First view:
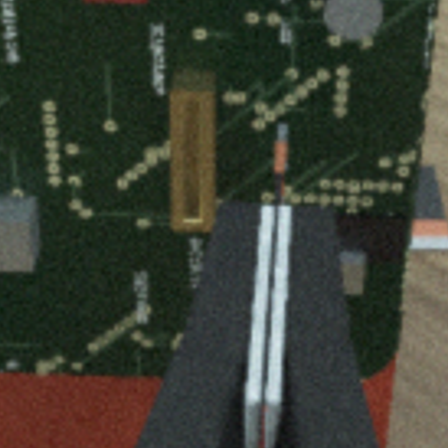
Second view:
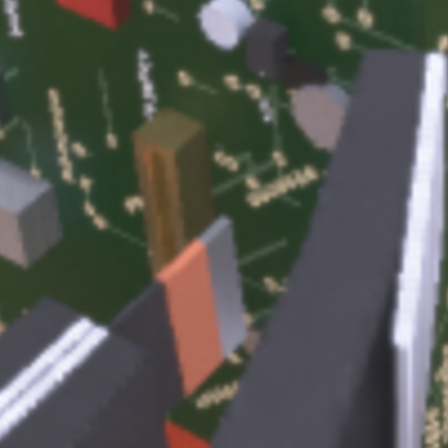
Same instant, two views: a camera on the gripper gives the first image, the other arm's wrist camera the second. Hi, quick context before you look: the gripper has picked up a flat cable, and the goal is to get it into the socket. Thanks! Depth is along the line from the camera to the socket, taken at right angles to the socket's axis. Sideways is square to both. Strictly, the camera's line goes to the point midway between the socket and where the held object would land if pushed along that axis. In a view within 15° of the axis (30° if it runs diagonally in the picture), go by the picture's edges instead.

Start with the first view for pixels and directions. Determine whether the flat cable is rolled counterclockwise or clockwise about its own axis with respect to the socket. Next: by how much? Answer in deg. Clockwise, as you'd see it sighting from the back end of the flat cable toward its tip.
Clockwise, 0.1°
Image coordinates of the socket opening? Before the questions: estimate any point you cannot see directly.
(192, 163)
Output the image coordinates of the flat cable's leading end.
(280, 179)
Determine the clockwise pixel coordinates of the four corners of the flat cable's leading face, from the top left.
(278, 123), (287, 124), (282, 232), (273, 232)
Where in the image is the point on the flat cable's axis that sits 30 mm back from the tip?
(269, 337)
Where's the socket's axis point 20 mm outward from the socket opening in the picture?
(180, 256)
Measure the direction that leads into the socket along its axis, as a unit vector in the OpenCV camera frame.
[-0.01, -0.60, 0.80]
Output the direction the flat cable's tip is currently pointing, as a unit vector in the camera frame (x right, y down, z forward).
[0.01, -0.63, 0.77]
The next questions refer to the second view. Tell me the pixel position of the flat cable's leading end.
(235, 278)
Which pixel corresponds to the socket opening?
(163, 219)
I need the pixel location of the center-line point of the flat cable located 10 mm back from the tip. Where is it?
(172, 338)
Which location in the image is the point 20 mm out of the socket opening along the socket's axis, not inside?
(34, 333)
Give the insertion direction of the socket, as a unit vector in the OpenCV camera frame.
[0.52, -0.54, 0.66]
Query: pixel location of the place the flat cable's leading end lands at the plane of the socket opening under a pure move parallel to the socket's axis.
(249, 264)
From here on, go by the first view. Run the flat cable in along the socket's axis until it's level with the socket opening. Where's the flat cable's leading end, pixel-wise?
(280, 169)
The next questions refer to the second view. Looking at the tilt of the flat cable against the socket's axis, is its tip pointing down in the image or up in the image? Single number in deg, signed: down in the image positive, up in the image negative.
-0.5
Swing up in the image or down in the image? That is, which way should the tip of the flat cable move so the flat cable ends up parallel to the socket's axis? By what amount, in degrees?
Down, 0.5°
